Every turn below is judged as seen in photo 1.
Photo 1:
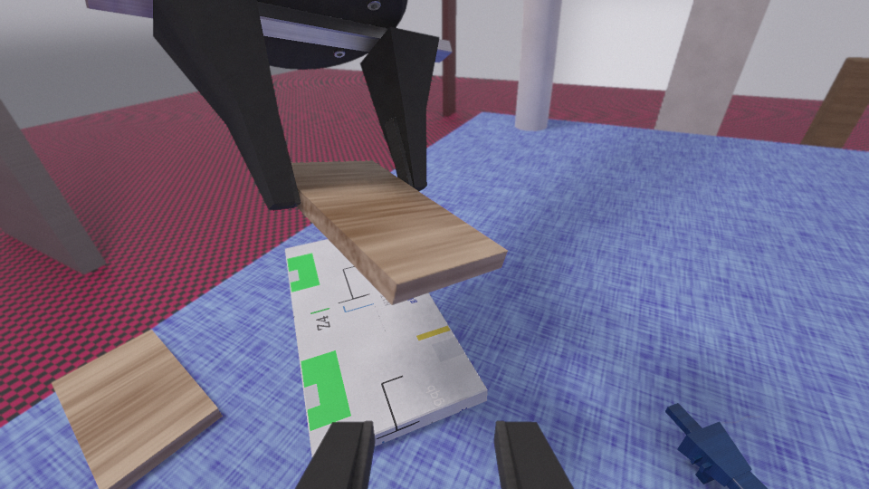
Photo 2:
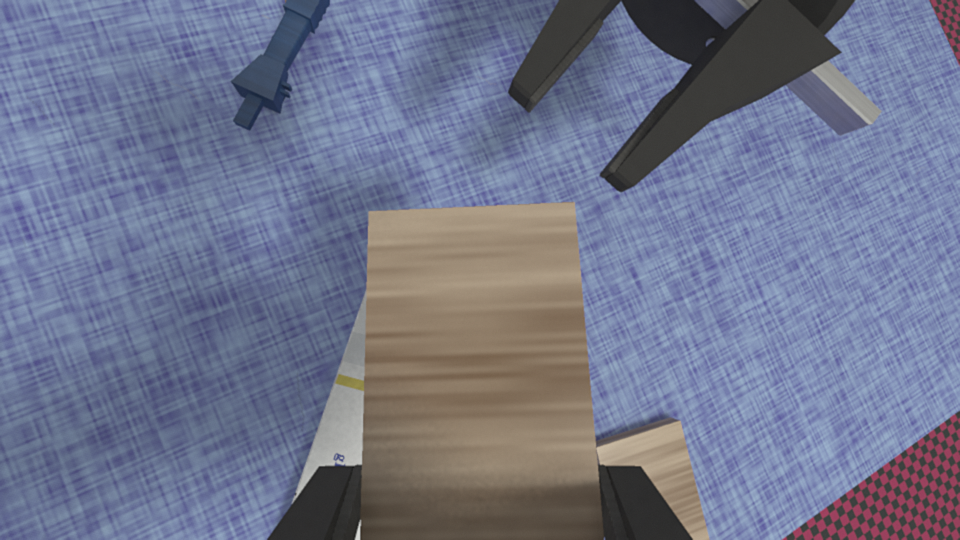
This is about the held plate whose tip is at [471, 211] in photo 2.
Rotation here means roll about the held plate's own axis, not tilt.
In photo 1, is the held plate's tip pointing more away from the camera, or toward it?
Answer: toward
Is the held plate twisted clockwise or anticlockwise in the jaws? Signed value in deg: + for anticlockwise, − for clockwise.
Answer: -2
